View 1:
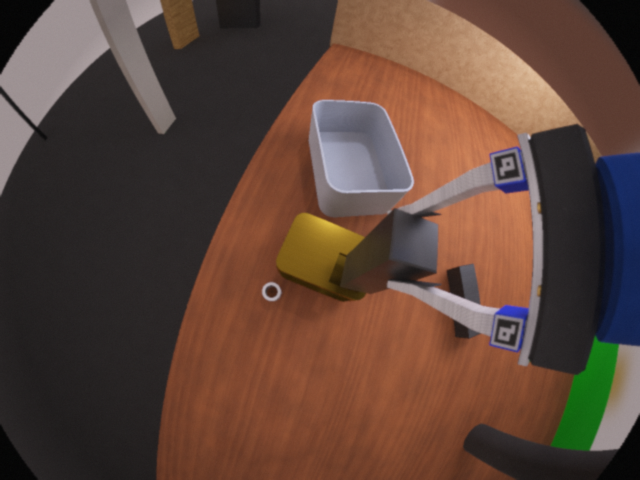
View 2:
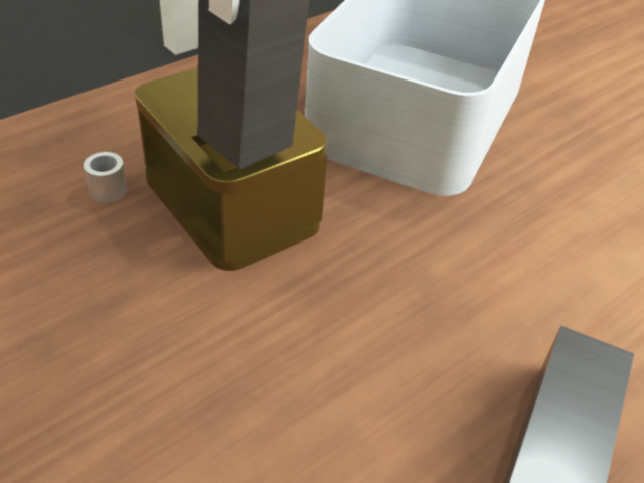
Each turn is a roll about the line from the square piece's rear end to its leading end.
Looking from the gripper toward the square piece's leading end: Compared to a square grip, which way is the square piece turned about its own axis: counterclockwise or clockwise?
clockwise
